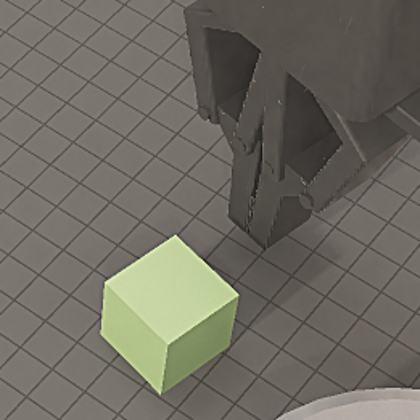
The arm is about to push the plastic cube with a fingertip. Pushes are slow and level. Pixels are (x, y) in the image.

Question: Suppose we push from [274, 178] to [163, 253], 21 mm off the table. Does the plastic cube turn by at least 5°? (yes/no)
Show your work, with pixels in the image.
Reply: In the image, it goes mostly left.
The center of mass is at [168, 314]. Projected to the push's height, it's at [170, 299].
The push's line passes above the center of mass.
Pushing left, above the center of mass, turns it counterclockwise.
Answer: yes
